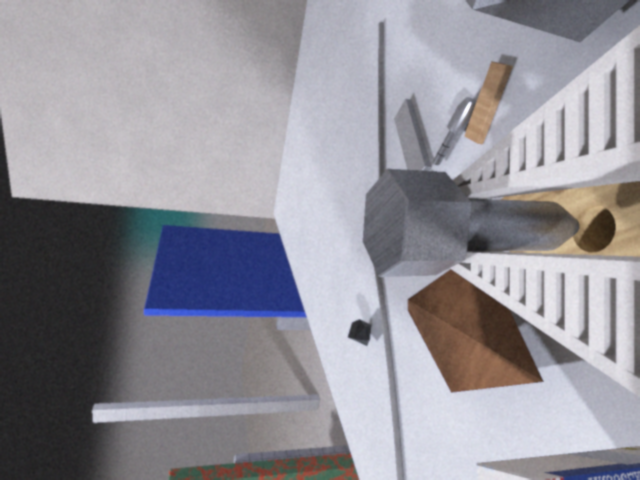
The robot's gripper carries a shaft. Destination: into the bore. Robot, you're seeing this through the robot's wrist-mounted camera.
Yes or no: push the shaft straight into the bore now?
No. Swing the shaft's back end 4° toward the top of the picture, pivoting on its tip. Move the shaft 2.2 mm away from the viewer. Then guide it straight in.
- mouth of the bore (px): (592, 229)
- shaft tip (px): (571, 226)
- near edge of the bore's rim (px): (615, 231)
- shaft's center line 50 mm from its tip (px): (446, 224)
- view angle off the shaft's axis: 42°
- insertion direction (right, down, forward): [0.95, 0.07, 0.29]
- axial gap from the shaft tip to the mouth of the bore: 12.4 mm
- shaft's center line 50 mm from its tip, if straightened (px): (446, 214)
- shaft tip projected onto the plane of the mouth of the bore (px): (598, 229)
